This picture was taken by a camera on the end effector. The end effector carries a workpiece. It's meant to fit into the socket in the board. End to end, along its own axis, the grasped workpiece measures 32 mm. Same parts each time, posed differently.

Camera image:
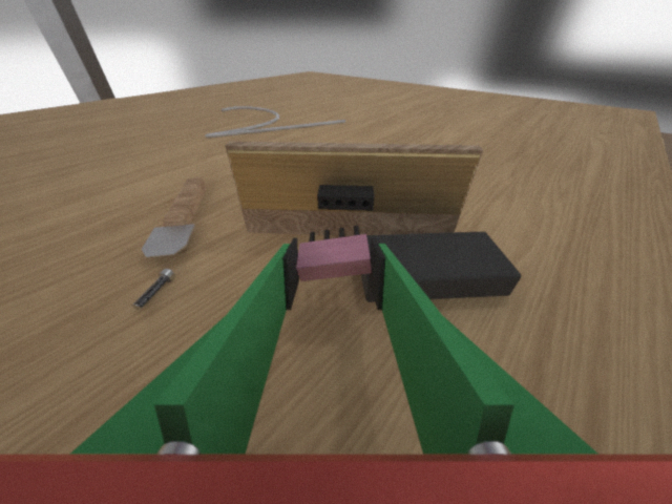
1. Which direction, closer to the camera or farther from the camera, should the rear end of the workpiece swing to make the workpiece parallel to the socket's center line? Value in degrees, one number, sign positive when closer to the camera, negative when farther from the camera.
-2

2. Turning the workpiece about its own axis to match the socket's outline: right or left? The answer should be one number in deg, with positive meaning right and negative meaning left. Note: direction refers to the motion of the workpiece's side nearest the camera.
10

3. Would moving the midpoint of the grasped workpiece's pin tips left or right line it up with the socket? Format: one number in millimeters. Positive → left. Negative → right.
-5.4
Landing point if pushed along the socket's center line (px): (336, 209)
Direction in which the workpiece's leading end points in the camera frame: [0.00, -0.61, 0.79]

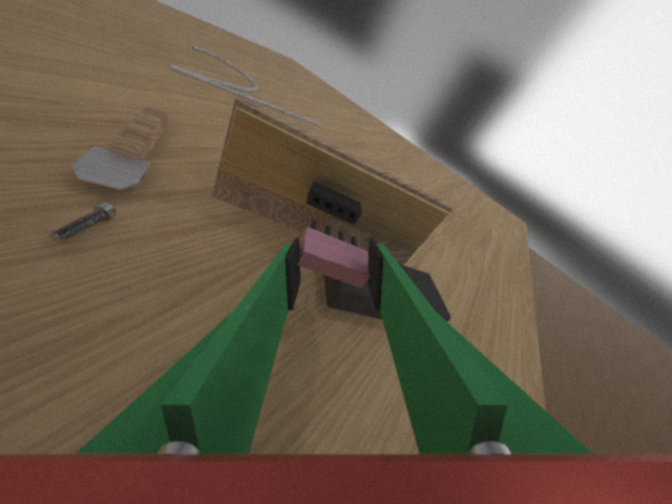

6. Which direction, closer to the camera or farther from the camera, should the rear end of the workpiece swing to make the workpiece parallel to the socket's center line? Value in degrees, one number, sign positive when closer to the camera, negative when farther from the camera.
0

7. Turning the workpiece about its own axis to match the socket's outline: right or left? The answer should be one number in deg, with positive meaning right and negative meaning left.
0

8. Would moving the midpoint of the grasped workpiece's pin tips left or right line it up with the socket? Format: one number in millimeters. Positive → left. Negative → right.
0.0
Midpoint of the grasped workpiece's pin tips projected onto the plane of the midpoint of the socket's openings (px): (334, 208)
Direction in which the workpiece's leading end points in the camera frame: [0.00, -0.61, 0.79]

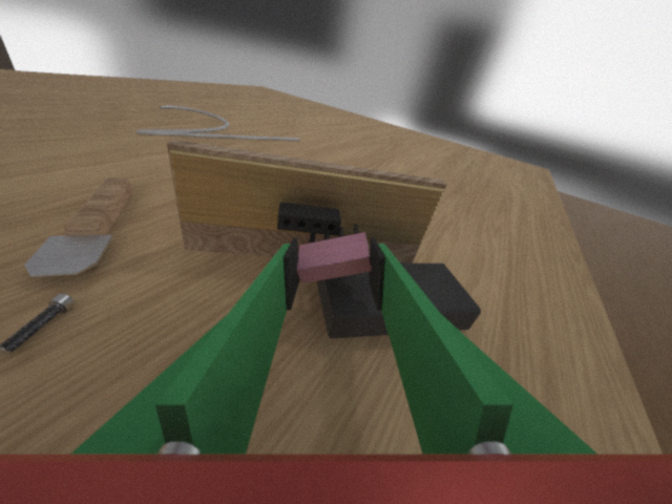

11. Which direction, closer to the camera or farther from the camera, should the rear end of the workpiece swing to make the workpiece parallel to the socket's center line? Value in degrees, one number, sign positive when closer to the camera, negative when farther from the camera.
2

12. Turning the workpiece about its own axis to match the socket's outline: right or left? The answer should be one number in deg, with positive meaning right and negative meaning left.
24

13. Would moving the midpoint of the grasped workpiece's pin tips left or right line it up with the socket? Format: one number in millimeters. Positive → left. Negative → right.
13.0
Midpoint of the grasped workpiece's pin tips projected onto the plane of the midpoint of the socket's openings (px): (333, 229)
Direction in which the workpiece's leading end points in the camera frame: [0.00, -0.61, 0.79]

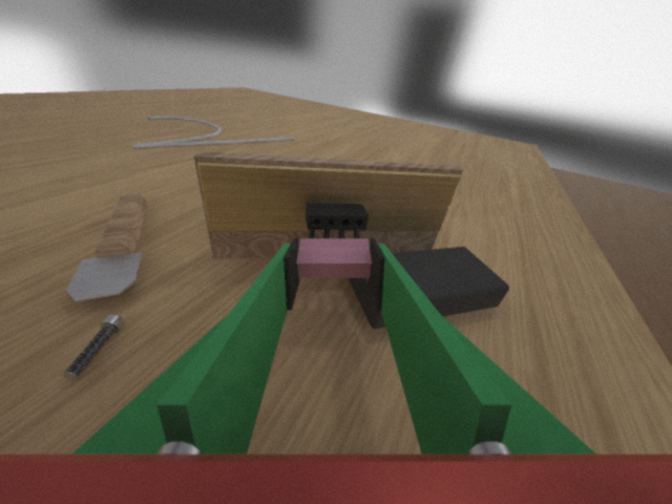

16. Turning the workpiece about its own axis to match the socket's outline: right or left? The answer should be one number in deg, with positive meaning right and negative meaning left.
7

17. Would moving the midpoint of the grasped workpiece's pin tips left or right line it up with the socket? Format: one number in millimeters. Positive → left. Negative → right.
-3.6
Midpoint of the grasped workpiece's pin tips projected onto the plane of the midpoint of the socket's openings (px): (332, 226)
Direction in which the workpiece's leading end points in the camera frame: [0.00, -0.61, 0.79]

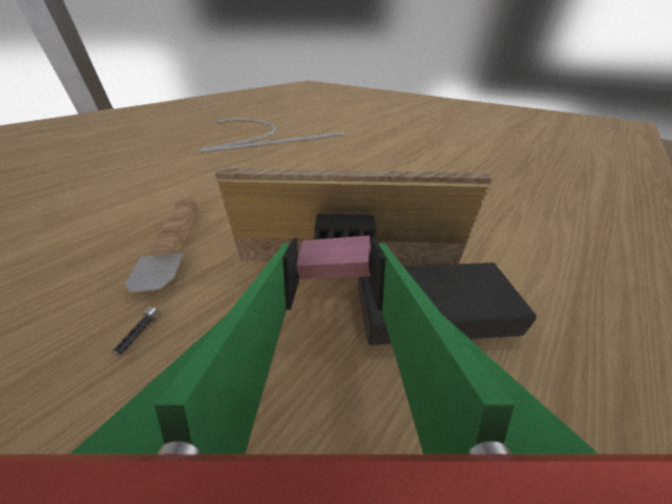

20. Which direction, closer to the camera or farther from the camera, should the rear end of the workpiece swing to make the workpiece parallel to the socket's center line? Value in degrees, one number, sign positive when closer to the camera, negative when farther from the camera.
2

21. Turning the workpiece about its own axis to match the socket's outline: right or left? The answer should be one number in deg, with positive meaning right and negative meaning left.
11

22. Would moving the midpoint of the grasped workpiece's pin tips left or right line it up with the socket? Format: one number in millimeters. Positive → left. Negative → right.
-3.0
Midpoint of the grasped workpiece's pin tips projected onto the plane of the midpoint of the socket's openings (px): (339, 227)
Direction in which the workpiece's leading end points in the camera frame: [0.11, -0.64, 0.76]
